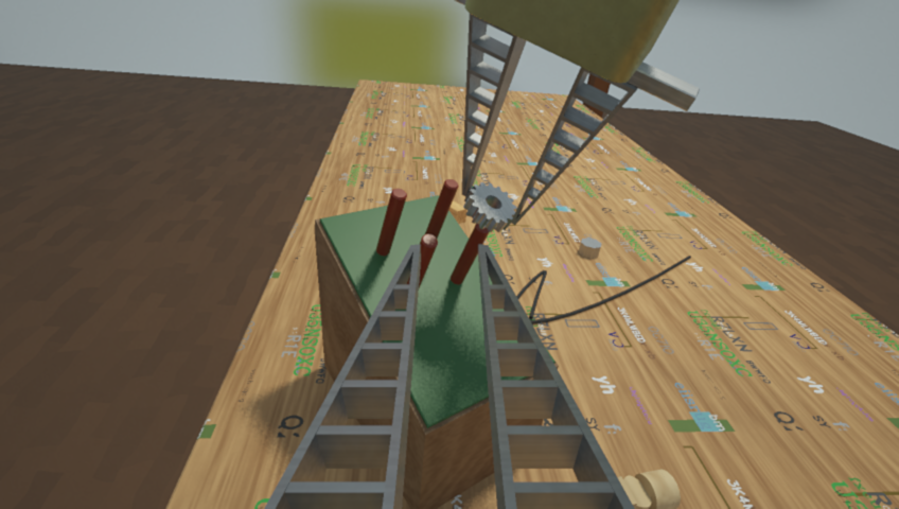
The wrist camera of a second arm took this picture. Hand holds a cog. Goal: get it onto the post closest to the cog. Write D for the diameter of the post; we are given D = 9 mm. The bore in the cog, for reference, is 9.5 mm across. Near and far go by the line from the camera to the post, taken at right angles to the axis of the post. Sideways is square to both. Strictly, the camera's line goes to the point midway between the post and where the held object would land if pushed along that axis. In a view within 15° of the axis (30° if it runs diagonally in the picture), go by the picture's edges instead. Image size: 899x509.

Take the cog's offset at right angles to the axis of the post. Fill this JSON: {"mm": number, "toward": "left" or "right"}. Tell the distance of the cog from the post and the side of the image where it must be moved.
{"mm": 1.8, "toward": "right"}
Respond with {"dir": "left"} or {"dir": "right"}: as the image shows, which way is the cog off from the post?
{"dir": "left"}
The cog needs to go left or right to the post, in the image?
Right
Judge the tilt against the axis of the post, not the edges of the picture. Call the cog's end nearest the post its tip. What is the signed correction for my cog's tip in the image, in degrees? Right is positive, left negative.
6°
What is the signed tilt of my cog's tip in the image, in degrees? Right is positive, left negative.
-6°
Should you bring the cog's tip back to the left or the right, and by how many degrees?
The right, 6°
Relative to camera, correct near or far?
Far
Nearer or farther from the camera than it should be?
nearer
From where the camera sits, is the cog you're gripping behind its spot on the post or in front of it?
In front
